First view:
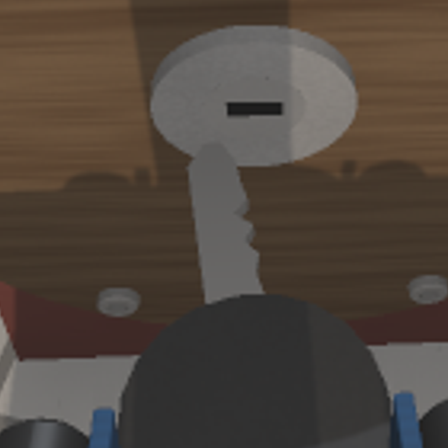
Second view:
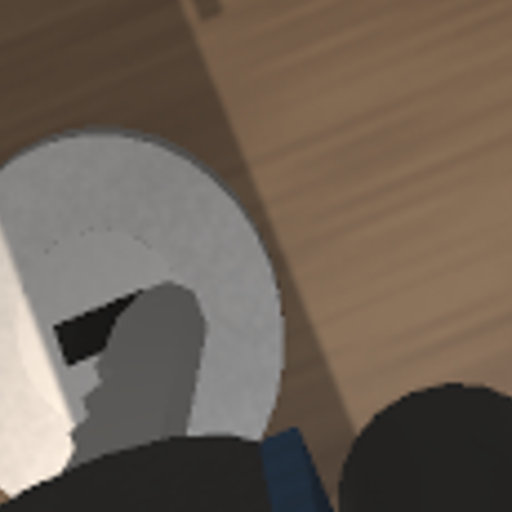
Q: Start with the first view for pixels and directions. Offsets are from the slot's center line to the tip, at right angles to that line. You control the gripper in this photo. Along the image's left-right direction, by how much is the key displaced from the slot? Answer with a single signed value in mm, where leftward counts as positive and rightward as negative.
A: +5.0 mm
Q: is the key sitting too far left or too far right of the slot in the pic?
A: too far left
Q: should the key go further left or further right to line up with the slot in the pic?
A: further right
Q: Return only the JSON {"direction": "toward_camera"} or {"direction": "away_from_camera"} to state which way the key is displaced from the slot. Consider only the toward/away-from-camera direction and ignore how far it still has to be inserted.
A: {"direction": "away_from_camera"}
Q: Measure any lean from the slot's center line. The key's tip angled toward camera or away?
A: away
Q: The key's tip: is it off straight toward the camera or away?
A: Away, by 5°.
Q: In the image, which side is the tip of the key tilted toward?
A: Left
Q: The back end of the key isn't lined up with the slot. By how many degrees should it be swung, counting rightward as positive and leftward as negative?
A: -7°
